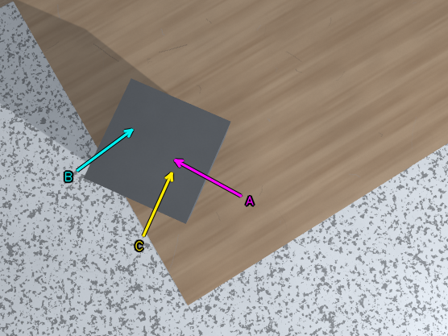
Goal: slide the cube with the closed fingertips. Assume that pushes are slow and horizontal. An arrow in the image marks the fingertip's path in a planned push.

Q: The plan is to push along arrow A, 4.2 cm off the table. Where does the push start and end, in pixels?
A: From [240, 195] to [175, 160]

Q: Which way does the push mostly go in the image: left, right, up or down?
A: left

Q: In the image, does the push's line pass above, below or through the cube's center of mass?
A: Through it

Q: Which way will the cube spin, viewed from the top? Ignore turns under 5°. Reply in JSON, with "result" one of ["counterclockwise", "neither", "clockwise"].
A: {"result": "neither"}
